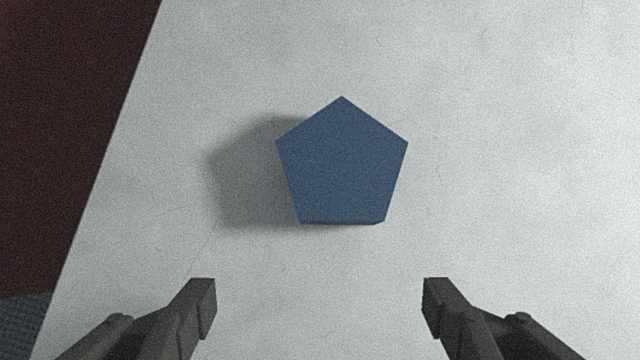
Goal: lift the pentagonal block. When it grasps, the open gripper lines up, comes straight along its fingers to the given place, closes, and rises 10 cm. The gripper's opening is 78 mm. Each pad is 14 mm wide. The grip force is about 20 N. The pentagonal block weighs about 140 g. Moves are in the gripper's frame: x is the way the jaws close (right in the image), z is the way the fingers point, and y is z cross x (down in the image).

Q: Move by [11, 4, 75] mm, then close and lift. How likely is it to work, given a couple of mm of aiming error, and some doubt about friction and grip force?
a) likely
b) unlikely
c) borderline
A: c

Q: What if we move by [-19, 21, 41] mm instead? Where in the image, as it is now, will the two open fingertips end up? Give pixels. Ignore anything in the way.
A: [203, 286] and [359, 285]

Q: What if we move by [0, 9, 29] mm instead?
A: [234, 276] and [403, 276]

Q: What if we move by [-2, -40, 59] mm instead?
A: [237, 160] and [392, 159]

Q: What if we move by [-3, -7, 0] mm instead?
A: [207, 277] and [415, 277]

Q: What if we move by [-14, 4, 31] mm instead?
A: [204, 264] and [372, 264]

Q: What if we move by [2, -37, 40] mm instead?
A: [238, 174] and [408, 174]

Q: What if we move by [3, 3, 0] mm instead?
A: [224, 302] and [429, 301]
